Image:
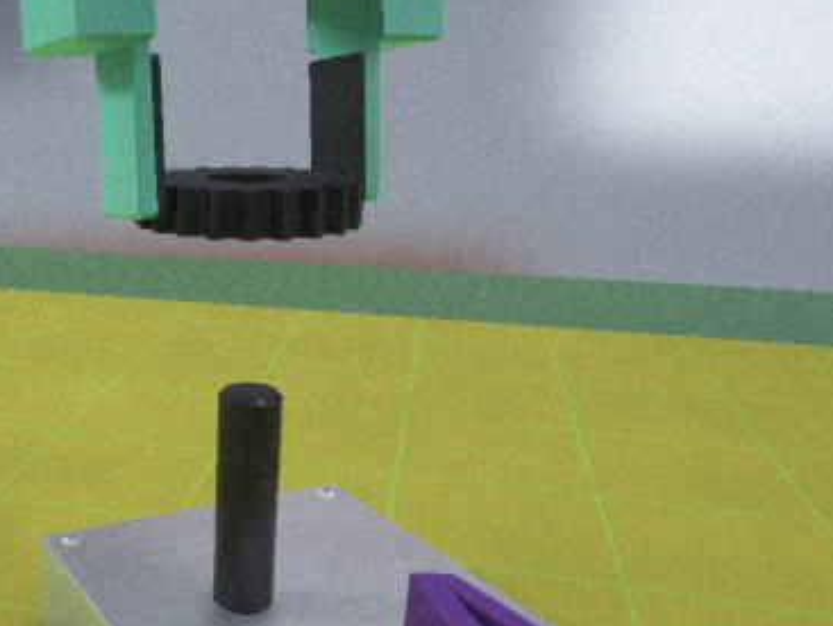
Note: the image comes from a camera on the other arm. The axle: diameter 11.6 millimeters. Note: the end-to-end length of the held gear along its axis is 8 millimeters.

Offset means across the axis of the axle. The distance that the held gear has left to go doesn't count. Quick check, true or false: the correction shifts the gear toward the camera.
True

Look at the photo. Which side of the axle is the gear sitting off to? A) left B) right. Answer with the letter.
A

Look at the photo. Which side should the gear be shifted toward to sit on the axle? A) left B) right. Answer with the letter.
B
